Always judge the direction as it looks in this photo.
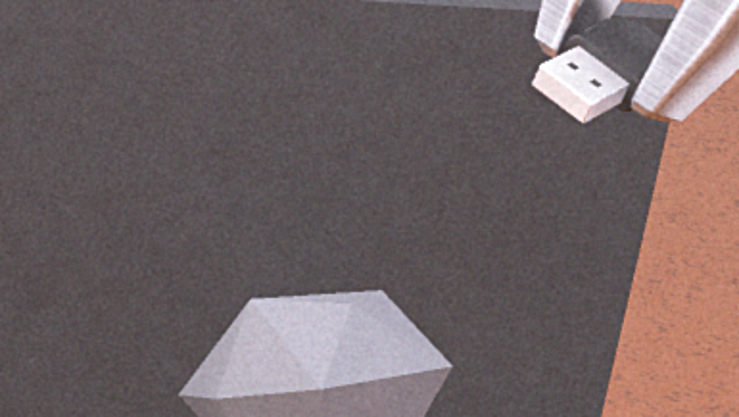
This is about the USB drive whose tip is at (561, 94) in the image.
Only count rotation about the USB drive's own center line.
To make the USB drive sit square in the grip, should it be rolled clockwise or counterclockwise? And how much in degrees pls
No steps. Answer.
8° counterclockwise
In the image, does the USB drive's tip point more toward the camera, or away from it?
toward
